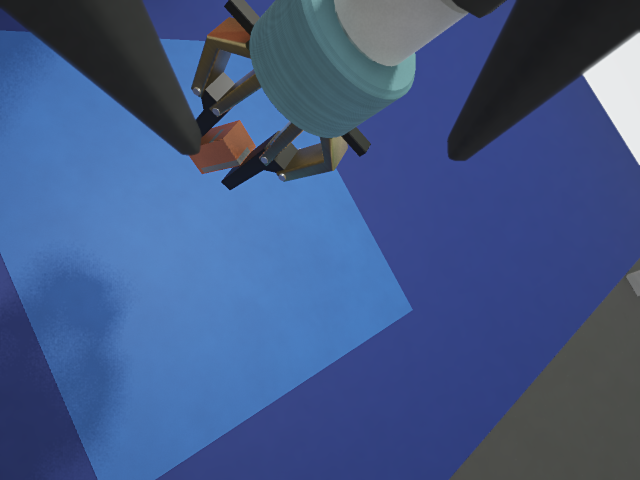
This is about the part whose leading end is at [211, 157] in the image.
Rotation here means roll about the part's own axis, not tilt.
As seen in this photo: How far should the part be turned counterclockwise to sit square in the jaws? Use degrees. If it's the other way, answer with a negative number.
19
